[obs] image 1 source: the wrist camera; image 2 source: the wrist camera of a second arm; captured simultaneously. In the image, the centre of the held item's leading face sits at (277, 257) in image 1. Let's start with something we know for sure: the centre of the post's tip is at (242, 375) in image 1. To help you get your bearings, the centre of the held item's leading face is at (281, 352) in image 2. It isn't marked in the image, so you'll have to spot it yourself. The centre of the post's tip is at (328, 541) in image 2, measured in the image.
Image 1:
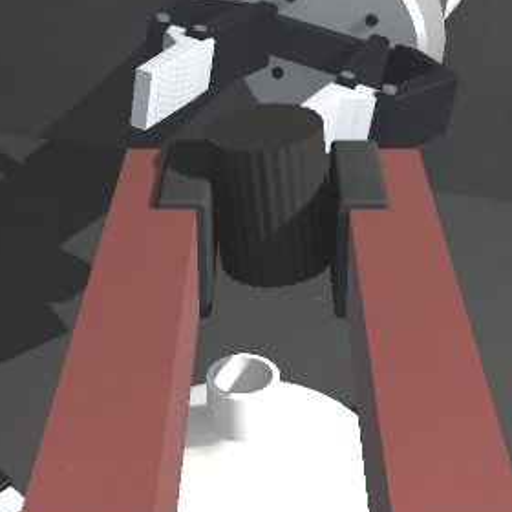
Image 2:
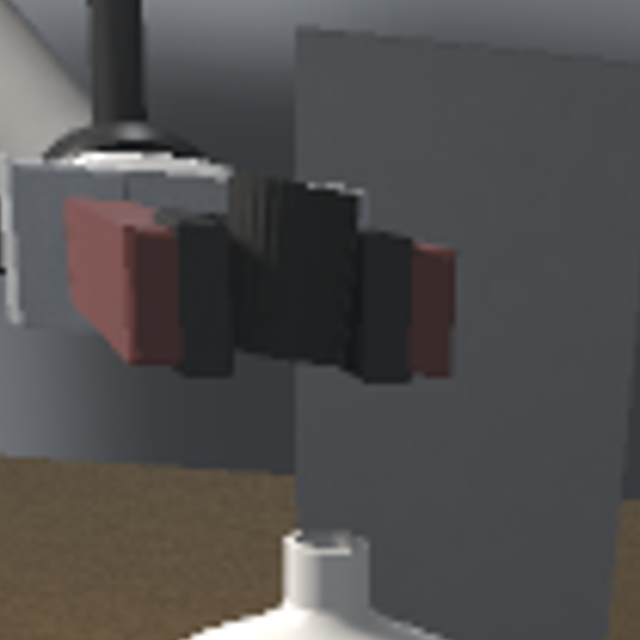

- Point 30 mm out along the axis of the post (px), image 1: (240, 242)
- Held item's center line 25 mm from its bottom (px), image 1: (263, 130)
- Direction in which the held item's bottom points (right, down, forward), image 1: [0.10, 0.90, 0.42]
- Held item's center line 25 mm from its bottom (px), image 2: (295, 188)
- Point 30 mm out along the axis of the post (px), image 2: (329, 358)
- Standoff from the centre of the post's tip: 30.0 mm
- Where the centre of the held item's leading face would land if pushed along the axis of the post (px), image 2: (282, 534)
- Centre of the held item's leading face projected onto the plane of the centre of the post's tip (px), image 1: (277, 391)

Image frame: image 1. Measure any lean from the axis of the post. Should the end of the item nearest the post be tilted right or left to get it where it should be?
left

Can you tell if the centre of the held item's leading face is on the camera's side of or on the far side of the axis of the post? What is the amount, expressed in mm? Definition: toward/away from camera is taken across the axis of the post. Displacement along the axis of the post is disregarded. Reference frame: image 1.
Camera's side, 5.4 mm

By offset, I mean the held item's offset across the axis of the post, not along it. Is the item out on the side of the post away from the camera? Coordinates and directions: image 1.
No

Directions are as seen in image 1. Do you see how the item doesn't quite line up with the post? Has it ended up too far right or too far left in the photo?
It's ended up too far right.

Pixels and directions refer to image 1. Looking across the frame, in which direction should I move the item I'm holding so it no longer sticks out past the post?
To the left.
